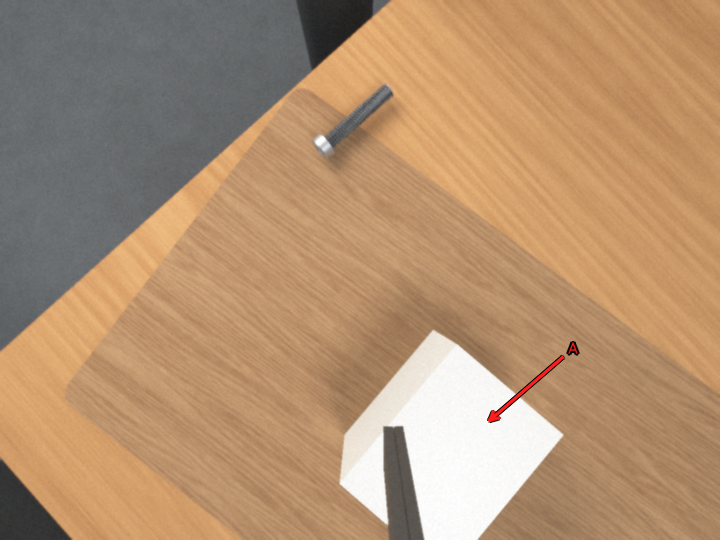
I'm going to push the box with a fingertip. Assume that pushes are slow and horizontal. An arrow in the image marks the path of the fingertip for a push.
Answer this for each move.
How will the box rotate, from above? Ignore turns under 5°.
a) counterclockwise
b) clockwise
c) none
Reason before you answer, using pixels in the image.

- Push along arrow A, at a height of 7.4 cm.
Center of mass: (438, 434)
Path: (562, 357) to (489, 420)
Looking along the push, its line passes 0.2 cm left of the center of mass.
That leaves almost no lever to turn it.
Answer: c
